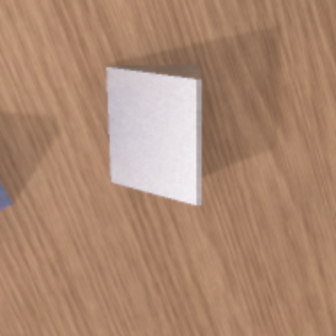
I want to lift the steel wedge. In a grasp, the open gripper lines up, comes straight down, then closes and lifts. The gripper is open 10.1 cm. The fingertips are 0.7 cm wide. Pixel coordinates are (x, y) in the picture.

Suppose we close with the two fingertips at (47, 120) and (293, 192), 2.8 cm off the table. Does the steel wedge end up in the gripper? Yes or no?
No
